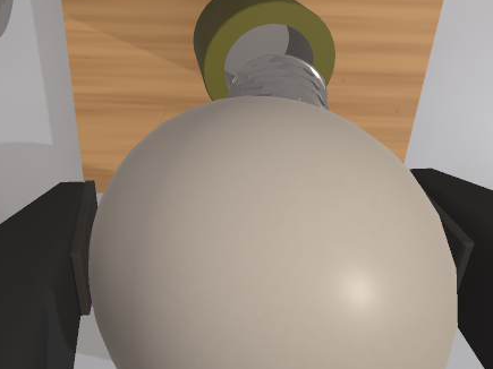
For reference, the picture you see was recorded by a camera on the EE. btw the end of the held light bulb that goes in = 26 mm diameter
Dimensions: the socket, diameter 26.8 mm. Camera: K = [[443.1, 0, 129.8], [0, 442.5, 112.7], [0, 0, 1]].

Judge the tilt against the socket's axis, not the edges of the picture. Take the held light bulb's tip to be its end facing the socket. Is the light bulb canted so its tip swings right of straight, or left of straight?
Right

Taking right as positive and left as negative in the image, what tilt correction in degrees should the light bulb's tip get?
-17°

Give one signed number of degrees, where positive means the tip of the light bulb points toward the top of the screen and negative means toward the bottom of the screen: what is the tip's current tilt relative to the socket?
7

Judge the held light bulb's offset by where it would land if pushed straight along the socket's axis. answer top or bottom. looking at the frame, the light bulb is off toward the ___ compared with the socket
bottom

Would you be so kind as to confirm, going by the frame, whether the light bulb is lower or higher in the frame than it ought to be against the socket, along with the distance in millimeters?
Lower, 2.6 mm

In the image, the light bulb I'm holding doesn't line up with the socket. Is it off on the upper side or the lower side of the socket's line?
lower

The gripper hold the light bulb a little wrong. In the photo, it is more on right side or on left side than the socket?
Left side
